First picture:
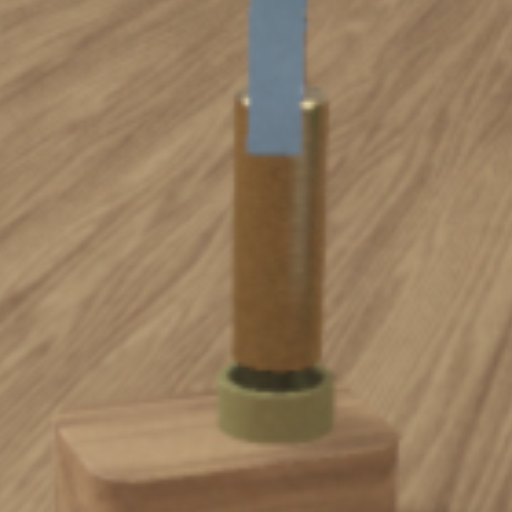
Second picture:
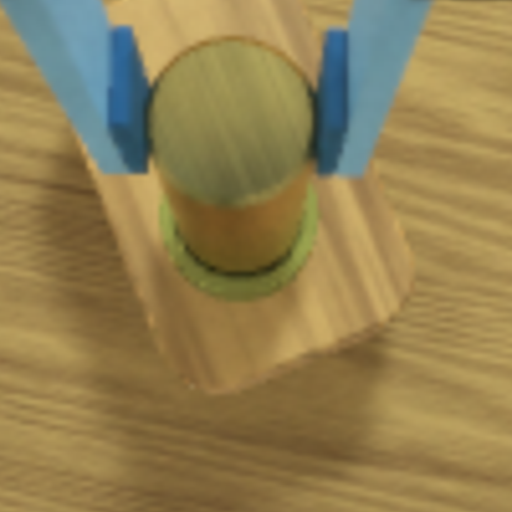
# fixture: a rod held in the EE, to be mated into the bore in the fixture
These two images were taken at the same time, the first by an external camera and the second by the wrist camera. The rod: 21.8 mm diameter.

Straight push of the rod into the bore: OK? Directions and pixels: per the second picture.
Yes. It's lined up and straight, so push it straight in.
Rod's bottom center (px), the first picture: (276, 359)
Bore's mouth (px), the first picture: (276, 375)
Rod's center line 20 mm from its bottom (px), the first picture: (278, 280)
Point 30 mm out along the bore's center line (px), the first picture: (278, 257)
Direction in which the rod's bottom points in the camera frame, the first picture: [-0.04, 0.93, 0.37]
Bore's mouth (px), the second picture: (238, 214)
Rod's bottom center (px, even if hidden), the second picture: (239, 210)
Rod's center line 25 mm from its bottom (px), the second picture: (236, 182)
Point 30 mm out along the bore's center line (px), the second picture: (235, 181)
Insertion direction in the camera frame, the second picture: [0.01, 0.11, 0.99]
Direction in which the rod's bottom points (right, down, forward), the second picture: [0.01, 0.11, 0.99]
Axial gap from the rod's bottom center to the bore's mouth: 0.0041 m
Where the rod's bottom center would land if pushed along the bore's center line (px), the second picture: (239, 214)
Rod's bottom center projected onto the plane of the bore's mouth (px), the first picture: (276, 375)
